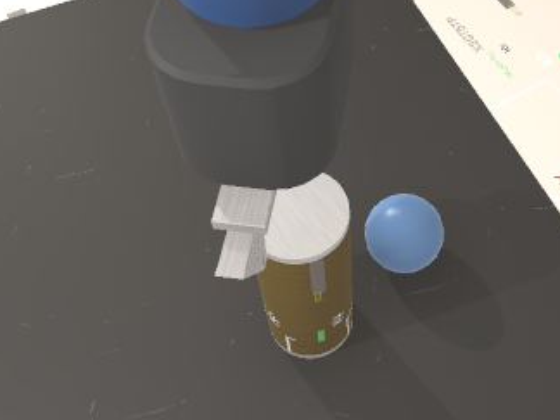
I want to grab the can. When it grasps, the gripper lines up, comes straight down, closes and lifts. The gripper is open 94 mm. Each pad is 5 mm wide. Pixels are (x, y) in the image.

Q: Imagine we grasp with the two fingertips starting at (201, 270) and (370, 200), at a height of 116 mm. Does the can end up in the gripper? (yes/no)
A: yes
